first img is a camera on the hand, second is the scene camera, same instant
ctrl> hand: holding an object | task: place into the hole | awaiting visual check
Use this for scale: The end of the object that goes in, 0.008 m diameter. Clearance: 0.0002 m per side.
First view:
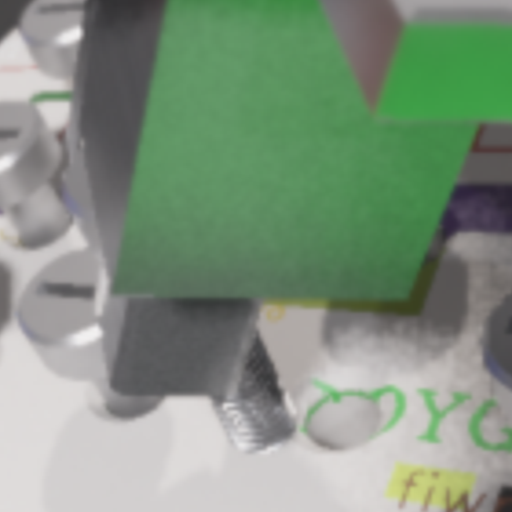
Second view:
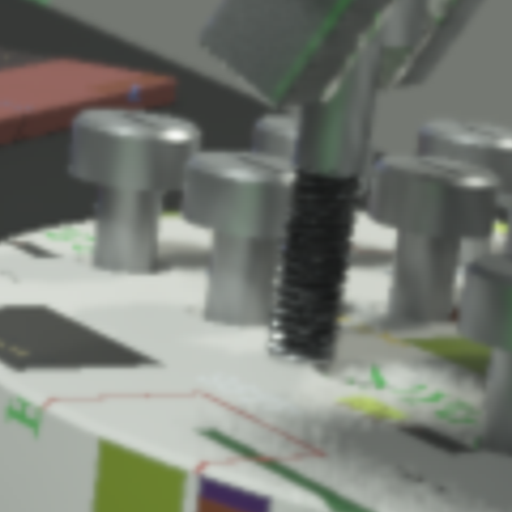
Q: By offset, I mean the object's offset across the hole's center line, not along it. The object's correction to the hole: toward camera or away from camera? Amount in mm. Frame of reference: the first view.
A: Toward camera, 1.5 mm.
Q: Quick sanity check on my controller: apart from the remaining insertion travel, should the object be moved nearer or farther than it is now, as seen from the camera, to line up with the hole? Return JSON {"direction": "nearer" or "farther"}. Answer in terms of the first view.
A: {"direction": "nearer"}
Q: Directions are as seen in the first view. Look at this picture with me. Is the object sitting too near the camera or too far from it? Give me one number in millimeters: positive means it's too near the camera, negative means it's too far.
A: -1.5 mm
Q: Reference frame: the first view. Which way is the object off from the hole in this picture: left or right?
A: left
